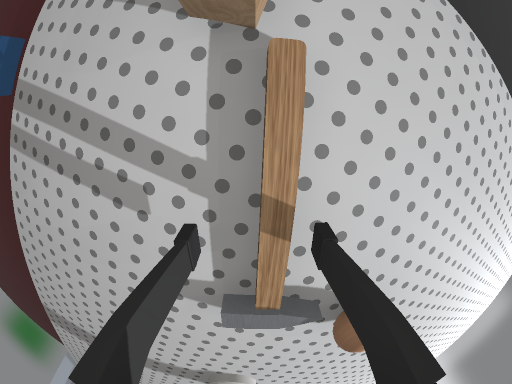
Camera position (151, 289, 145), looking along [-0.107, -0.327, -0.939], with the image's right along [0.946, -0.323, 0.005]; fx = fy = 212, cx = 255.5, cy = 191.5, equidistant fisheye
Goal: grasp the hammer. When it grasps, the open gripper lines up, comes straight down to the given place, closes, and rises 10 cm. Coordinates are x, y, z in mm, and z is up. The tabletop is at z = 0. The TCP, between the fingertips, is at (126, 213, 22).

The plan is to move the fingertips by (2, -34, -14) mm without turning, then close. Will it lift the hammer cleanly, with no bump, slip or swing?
Yes.
